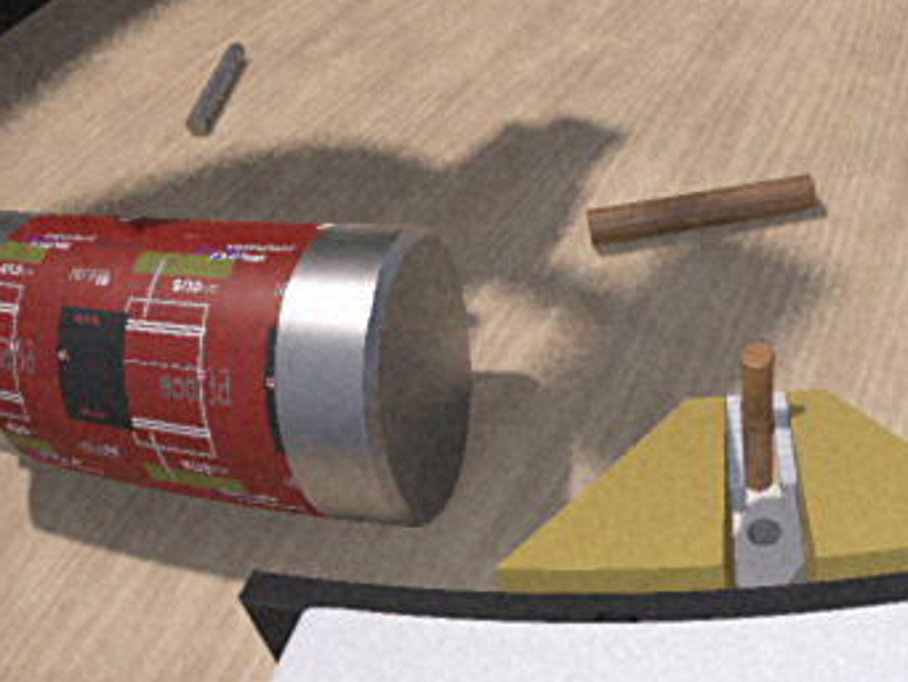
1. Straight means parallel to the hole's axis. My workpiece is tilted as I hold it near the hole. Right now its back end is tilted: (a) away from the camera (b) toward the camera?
a
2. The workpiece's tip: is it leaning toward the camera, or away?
toward
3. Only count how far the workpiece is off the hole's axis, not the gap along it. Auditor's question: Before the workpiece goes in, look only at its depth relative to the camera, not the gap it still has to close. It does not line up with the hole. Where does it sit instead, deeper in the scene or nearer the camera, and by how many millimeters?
Deeper in the scene, 4.9 mm
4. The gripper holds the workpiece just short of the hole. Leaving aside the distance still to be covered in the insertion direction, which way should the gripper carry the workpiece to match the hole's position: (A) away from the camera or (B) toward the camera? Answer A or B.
B
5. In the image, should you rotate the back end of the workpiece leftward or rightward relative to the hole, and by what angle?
Leftward, 2°
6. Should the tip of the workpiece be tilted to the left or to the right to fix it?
The tip should be tilted to the right.
